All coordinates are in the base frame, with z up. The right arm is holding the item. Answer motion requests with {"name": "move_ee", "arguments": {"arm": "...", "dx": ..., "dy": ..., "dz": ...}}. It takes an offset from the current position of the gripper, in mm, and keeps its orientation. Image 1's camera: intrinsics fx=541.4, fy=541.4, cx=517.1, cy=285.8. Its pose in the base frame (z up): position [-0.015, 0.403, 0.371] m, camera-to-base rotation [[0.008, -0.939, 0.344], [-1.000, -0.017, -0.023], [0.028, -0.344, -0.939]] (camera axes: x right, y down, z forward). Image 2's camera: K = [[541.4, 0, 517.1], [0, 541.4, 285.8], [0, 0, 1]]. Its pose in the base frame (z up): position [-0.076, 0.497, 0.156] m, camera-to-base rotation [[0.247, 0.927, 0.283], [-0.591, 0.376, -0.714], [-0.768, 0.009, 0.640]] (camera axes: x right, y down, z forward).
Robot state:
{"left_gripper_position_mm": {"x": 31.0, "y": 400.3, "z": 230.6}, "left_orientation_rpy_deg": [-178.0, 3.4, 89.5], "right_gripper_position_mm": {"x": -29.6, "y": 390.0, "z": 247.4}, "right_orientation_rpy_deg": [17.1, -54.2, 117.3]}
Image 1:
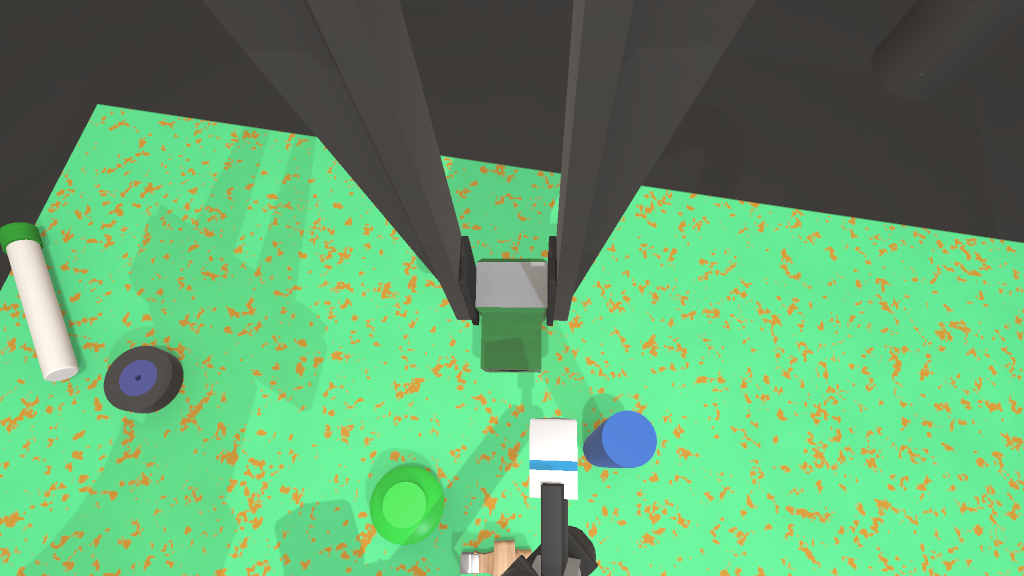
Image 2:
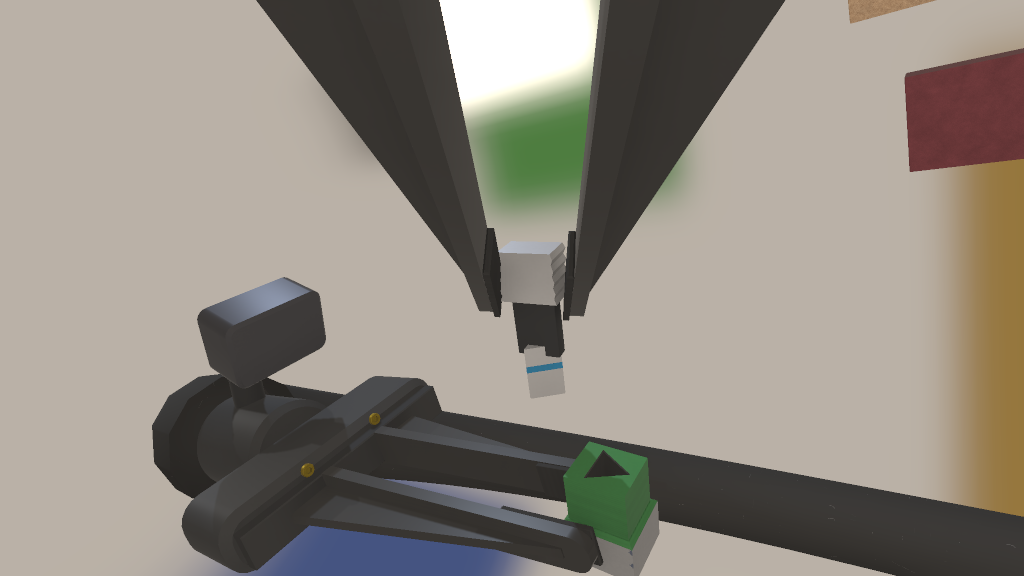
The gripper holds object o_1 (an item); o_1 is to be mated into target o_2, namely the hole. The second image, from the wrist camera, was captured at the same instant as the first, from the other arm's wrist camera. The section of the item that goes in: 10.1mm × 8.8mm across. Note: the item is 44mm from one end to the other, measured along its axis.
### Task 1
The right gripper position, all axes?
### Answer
{"x": -29.6, "y": 390.0, "z": 247.4}

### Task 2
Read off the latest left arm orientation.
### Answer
[-178.0, 3.4, 89.5]
